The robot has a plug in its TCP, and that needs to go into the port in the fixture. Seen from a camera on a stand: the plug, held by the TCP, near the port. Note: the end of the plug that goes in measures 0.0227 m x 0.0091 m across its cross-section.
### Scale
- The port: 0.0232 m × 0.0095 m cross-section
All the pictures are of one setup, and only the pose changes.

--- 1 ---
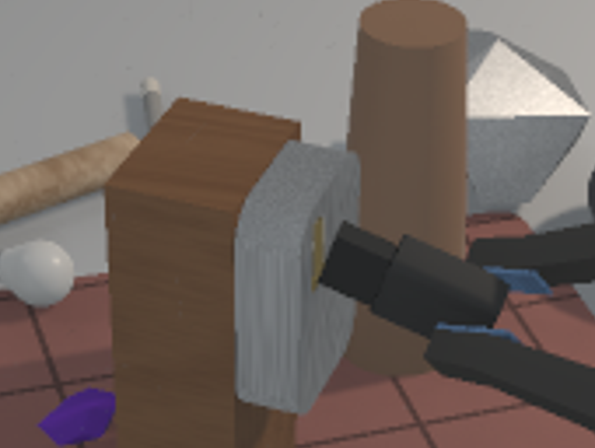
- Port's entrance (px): (318, 251)
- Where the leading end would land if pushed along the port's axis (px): (319, 245)

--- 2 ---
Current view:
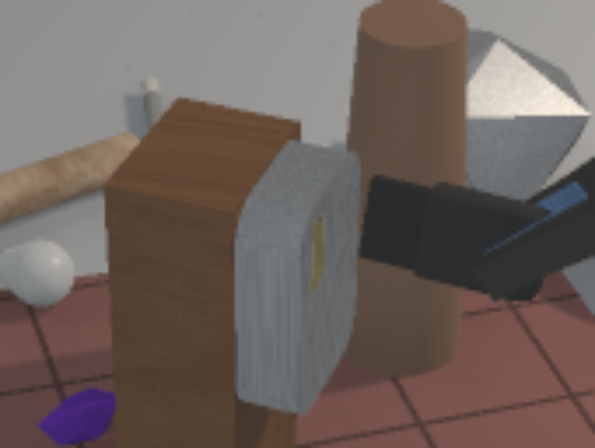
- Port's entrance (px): (318, 251)
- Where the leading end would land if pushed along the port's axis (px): (319, 203)
